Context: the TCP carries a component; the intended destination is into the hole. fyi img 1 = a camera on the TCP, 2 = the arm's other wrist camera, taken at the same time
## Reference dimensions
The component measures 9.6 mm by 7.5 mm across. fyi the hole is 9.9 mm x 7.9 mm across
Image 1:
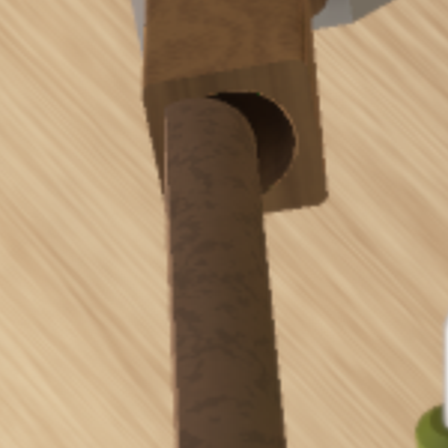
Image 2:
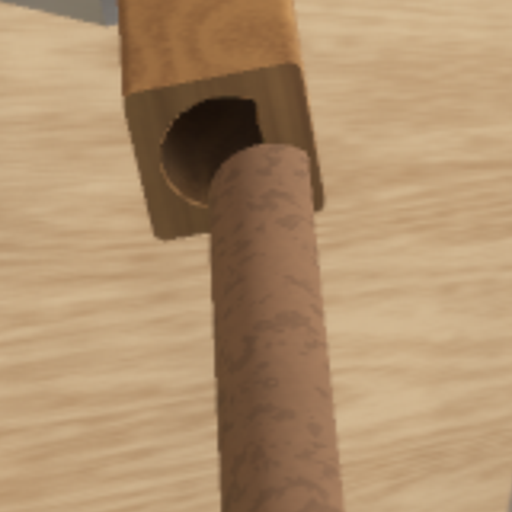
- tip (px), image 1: [197, 147]
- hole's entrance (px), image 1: [235, 145]
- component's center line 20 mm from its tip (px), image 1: [206, 283]
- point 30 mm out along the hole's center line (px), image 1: [241, 337]
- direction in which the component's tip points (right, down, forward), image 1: [0.01, -0.62, 0.78]
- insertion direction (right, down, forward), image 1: [0.04, -0.59, 0.81]
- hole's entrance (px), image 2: [225, 154]
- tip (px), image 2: [270, 197]
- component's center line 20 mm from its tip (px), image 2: [281, 342]
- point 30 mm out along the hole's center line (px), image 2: [251, 390]
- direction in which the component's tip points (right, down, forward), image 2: [0.01, -0.62, 0.78]
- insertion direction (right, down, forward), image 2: [-0.02, -0.66, 0.75]
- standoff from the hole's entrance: 4 mm
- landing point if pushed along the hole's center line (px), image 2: [266, 171]
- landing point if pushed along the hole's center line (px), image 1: [197, 127]

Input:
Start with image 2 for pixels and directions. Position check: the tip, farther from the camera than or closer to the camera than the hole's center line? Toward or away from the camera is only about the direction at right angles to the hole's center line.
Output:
farther

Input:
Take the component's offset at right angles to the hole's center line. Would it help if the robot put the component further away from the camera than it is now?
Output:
No

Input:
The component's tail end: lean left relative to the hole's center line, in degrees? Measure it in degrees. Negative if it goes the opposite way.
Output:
1

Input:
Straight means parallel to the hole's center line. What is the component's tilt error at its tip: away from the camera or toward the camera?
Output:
The tip is off by 3° away from the camera.

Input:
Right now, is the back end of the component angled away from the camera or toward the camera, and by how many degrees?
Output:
Toward the camera, 3 degrees

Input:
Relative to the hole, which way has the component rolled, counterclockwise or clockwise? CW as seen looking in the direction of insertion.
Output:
clockwise

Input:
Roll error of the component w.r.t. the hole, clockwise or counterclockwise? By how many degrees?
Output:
11° clockwise
